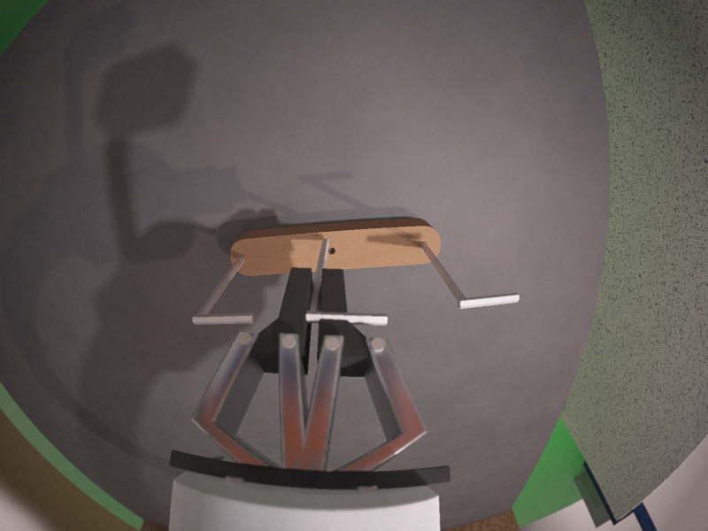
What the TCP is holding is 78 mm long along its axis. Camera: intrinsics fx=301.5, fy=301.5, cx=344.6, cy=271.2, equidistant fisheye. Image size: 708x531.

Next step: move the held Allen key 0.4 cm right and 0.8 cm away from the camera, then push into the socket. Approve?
Not yet. Roll the held Allen key 6° counterclockwise, as seen from its tail end. Then make that move, and slide it straight in.
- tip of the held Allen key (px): (325, 241)
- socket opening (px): (331, 251)
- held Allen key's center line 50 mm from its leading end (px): (318, 282)
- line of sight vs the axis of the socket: 21°
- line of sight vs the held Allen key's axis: 21°
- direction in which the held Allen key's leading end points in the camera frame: [0.00, -0.45, 0.89]
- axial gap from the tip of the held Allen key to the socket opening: 0.7 cm
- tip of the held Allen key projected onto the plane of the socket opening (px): (326, 237)
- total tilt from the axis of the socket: 2°
